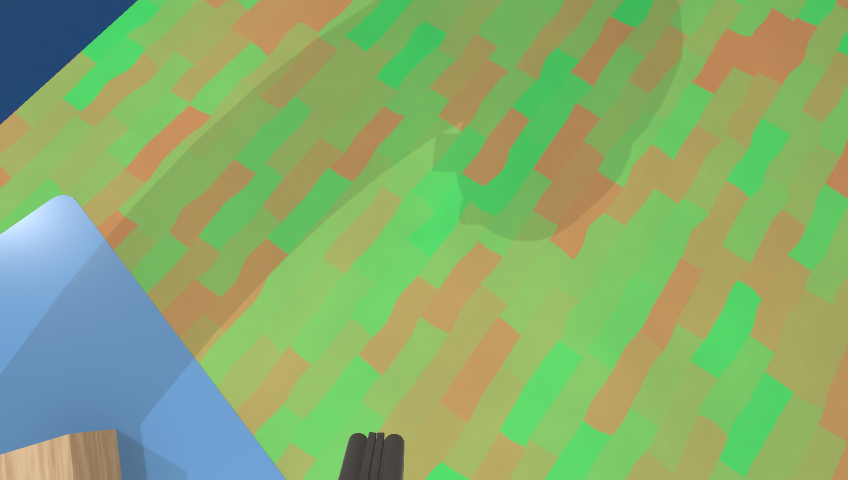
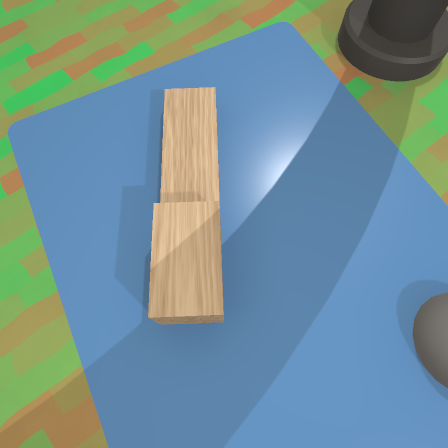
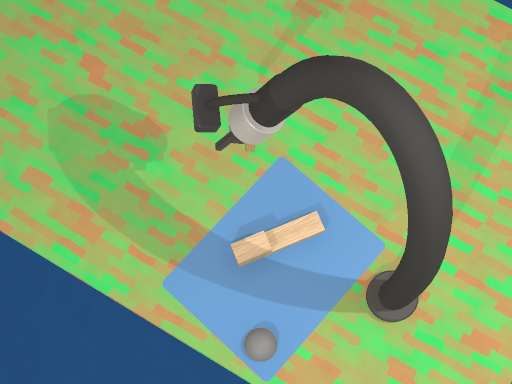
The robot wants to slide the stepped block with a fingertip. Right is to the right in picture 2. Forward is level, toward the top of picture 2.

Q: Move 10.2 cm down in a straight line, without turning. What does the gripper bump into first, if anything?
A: Nothing
